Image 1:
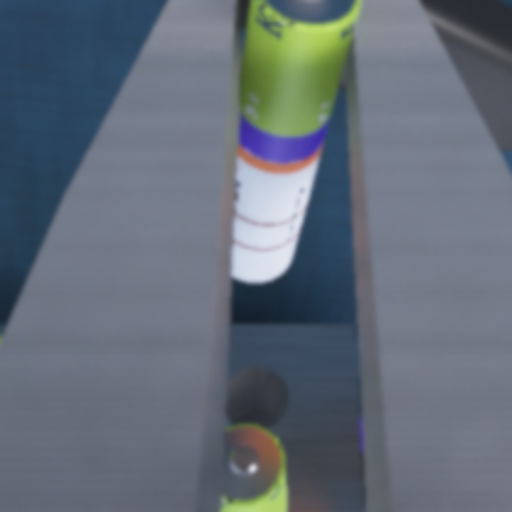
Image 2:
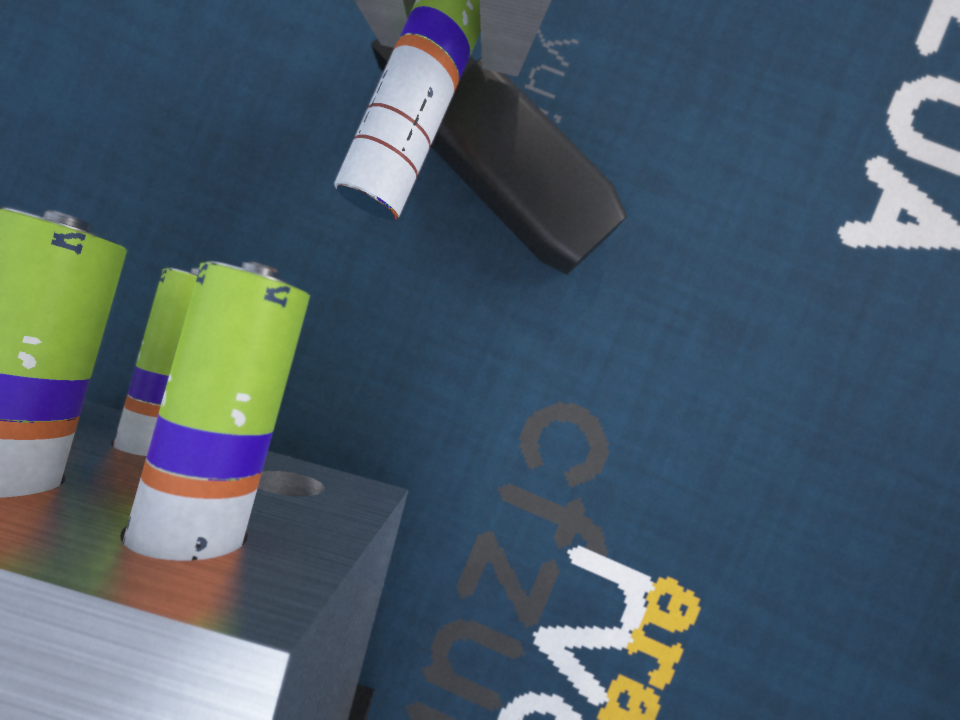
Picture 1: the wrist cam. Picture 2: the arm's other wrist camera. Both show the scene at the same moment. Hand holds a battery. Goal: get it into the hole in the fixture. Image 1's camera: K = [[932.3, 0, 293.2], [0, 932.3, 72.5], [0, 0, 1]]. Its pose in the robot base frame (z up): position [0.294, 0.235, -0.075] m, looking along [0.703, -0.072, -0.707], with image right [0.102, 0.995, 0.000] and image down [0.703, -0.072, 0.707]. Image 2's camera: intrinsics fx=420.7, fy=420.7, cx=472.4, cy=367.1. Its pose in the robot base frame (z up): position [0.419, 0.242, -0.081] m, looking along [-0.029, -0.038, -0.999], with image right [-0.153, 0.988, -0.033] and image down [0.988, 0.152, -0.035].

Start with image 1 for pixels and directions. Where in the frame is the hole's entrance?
[255, 398]
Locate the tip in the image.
[252, 248]
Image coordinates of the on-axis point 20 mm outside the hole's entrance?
[251, 336]
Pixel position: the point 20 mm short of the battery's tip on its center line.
[273, 149]
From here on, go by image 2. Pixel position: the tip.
[366, 203]
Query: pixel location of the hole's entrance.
[288, 483]
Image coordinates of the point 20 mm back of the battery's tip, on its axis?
[417, 87]
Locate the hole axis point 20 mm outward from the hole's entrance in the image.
[321, 359]
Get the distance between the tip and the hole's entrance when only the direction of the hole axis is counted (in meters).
0.045
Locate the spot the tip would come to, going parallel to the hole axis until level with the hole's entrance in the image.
[289, 486]
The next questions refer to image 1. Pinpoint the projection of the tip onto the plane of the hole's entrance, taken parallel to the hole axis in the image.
[260, 406]
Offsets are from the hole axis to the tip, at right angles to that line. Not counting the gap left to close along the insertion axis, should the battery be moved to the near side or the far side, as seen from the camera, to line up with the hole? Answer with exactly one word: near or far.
far
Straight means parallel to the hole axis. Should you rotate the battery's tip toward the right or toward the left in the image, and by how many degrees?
Toward the right, 9°
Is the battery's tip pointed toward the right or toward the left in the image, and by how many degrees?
Toward the left, 9°
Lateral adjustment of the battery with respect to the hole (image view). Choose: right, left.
Left
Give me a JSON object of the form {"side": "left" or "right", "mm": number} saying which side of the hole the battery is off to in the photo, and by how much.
{"side": "right", "mm": 1}
